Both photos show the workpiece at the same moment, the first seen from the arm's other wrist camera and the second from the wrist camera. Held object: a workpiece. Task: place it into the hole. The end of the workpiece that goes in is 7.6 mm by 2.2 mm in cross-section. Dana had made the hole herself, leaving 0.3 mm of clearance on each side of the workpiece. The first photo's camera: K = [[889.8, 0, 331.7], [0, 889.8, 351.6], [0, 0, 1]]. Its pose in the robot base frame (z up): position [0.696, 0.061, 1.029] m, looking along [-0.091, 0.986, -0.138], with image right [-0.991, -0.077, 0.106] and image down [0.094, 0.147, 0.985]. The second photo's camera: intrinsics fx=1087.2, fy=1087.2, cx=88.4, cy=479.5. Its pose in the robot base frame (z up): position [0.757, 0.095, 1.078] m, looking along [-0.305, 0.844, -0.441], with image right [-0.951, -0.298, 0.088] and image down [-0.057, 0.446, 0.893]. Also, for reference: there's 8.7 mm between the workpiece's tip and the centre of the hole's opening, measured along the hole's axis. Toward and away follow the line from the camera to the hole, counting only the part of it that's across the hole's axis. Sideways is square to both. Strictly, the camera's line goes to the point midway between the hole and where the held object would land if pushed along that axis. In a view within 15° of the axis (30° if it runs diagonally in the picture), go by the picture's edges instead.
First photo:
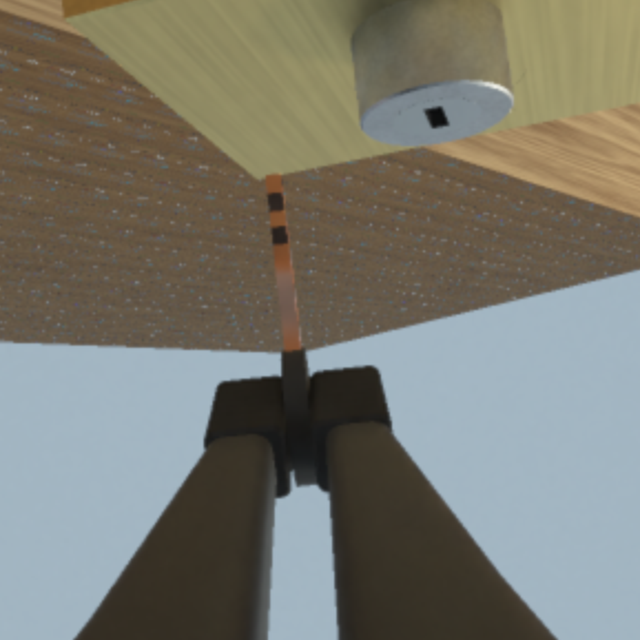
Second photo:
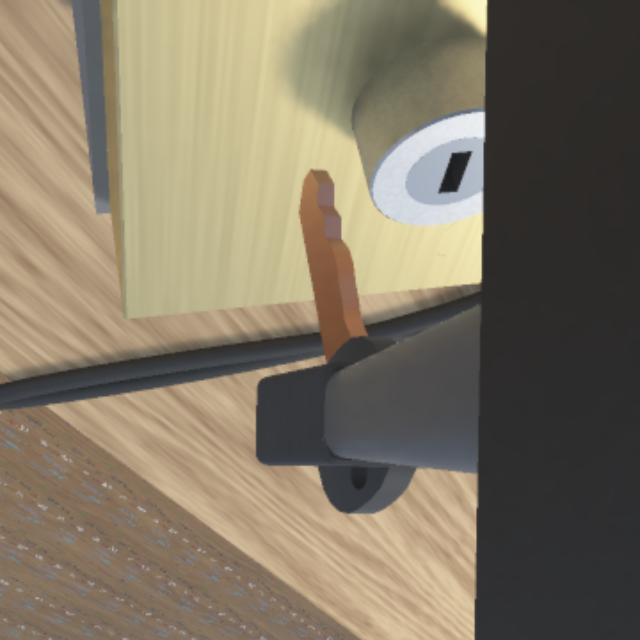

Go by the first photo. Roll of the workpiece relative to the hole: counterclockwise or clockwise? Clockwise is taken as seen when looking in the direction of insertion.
Clockwise

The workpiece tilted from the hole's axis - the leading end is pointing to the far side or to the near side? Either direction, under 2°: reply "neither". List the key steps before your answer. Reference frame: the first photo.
If it were straight, the workpiece would be seen about 71° from end-on
It's seen about 75° from end-on
Its tail end leans 75 - 71 = 4° to the far side, so its leading end points to the near side
=> Near side

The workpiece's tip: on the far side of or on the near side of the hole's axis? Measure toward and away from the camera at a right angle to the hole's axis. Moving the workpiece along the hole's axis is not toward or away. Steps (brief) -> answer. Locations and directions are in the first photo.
The first photo: leading end at (273, 176), hole at (436, 117)
The second photo: leading end at (314, 175), hole at (454, 172)
Let g be the gap along the axis, d the offset away from the first photo's camera, and s the offset to the right in the first photo
s ≈ -25.0 mm
In the first photo it looks 4.4 mm out along the axis: 0.93 g + 0.37 d + 0.04 s = 4.4
In the second photo it looks -15.8 mm across the axis (right is positive): -0.59 d + 0.81 s = -15.8
Solving: g = 8.8 mm, d = -7.5 mm
=> Near side

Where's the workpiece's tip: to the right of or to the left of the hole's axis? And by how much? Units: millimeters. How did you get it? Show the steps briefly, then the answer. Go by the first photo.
Leading end at (273, 176), hole at (436, 117)
Gap along the axis ≈ 8.7 mm
Pushed straight in, it lands at (267, 119)
Its miss has a component of 168.1 px left
Scale that way ≈ 6.71 px/mm
Offset = 168.1 / 6.71 = 25.1 mm
=> 25.1 mm left
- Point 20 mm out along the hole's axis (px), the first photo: (453, 244)
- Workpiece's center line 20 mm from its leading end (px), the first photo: (289, 313)
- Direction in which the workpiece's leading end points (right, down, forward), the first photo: [-0.12, -0.99, 0.06]
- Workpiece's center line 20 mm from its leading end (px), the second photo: (341, 312)
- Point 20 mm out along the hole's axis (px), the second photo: (490, 288)
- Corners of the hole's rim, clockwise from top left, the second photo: (451, 152), (472, 150), (457, 191), (437, 193)
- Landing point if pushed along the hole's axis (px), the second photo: (302, 124)
